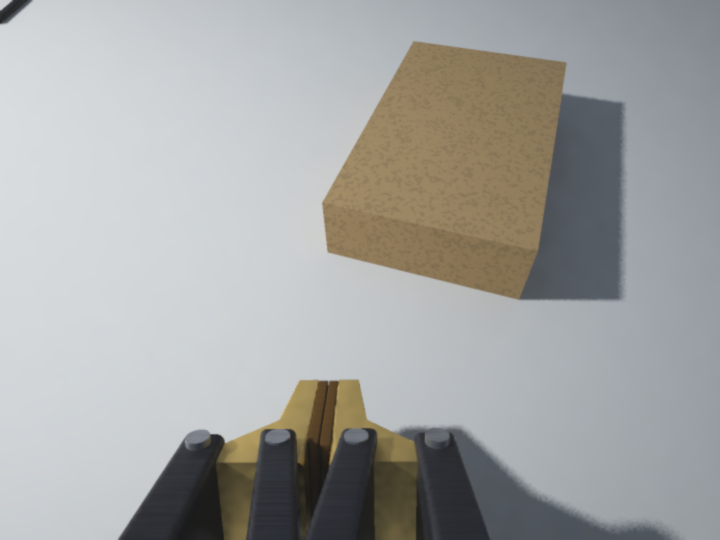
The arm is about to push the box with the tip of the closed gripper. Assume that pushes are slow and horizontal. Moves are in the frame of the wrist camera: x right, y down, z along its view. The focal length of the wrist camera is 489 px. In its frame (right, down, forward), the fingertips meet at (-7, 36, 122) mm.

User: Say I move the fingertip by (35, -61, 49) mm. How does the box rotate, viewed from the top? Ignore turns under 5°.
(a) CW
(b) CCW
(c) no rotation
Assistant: c

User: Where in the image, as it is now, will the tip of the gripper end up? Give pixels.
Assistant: (438, 198)

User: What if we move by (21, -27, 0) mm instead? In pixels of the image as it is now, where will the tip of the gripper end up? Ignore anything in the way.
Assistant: (415, 305)

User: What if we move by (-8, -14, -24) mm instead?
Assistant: (284, 382)

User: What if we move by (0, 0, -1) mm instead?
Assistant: (330, 415)

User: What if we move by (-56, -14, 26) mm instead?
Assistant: (150, 343)

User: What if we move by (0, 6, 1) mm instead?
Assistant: (330, 438)

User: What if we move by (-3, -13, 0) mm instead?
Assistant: (319, 360)
